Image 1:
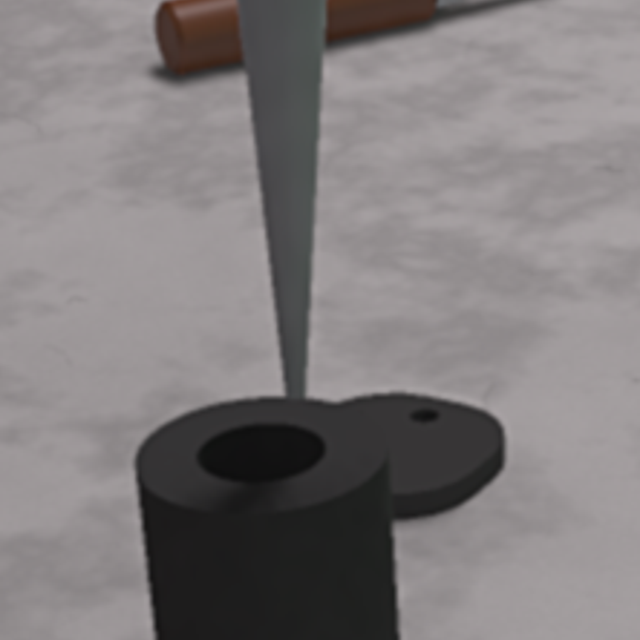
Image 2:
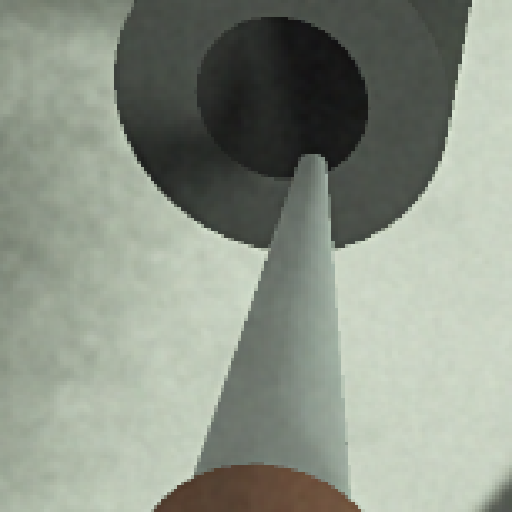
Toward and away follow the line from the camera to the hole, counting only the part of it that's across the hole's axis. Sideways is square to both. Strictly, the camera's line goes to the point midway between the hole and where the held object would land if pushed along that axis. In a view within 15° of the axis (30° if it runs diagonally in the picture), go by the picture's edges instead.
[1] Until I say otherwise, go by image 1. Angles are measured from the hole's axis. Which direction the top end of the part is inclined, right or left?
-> It is inclined to the right.
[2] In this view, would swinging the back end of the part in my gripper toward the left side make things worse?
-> No
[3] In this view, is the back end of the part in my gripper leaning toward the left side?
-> No
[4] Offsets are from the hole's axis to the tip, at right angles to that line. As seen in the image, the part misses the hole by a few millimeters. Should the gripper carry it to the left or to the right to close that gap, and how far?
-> To the left, 3.5 mm
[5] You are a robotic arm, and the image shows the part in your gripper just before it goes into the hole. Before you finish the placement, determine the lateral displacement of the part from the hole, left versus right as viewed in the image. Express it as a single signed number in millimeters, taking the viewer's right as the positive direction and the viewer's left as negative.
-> +3.5 mm
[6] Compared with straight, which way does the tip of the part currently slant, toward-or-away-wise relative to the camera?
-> Toward the camera
